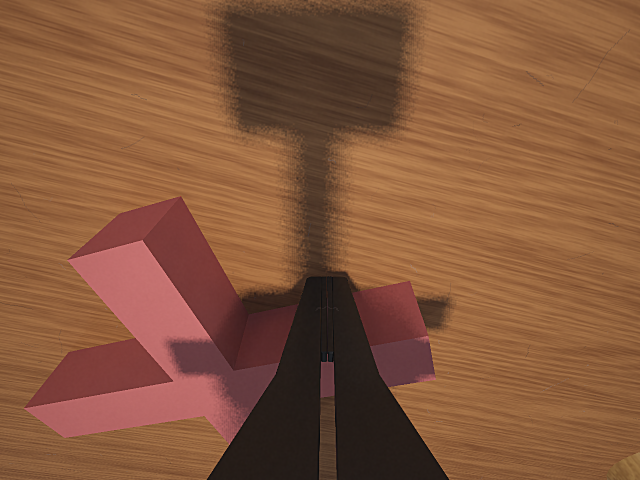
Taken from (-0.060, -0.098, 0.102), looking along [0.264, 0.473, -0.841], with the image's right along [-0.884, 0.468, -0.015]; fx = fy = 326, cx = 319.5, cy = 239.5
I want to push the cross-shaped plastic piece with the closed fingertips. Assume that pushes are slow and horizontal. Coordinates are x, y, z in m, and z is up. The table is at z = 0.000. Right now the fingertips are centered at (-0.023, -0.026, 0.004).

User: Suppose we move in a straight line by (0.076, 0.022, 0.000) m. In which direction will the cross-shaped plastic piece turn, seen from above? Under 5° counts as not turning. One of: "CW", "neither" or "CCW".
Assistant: neither

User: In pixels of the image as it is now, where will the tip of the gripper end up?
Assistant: (206, 367)
